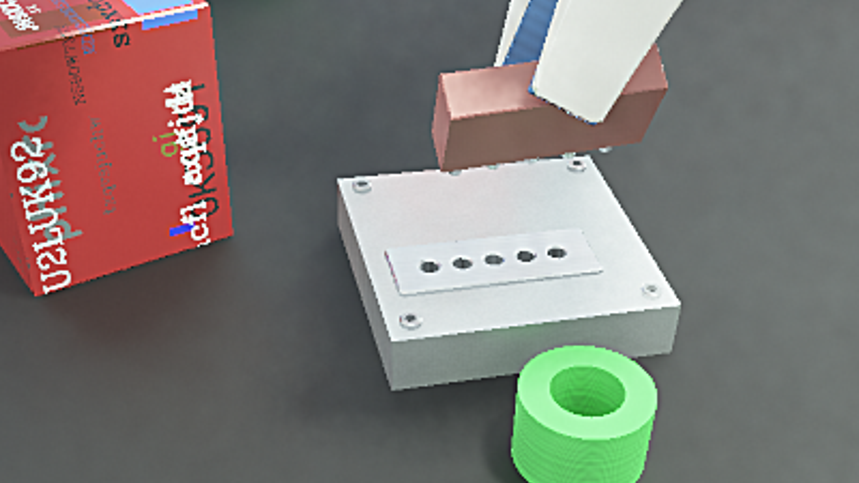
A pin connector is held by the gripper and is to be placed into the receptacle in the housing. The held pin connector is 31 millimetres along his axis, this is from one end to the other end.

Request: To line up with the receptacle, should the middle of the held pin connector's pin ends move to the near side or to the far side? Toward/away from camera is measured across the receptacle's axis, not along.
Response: far side

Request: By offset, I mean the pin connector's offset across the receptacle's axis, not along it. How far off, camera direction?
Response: 20 mm too close to the camera.

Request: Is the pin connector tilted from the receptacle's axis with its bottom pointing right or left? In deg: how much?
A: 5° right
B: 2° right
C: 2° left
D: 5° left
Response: D

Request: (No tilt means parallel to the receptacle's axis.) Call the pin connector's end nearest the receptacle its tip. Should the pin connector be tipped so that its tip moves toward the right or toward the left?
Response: Its tip should move toward the right.

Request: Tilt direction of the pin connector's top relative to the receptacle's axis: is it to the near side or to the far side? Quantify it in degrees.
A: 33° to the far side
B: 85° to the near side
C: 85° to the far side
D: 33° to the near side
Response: D

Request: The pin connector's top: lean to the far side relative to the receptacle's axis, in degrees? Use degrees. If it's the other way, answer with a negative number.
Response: -33

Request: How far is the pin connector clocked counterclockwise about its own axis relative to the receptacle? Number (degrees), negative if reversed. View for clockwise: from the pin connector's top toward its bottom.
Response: 0

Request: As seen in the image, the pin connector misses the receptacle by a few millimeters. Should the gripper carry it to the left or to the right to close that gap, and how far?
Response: To the left, 6 mm

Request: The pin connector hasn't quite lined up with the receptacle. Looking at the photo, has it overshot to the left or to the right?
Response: It has overshot to the right.
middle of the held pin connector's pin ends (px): (530, 157)
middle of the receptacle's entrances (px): (493, 258)
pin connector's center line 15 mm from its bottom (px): (541, 122)
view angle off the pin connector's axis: 27°
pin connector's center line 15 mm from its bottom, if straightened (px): (536, 90)
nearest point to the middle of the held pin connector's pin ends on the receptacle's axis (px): (505, 106)
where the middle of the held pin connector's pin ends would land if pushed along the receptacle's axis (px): (515, 312)
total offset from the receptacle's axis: 21 mm
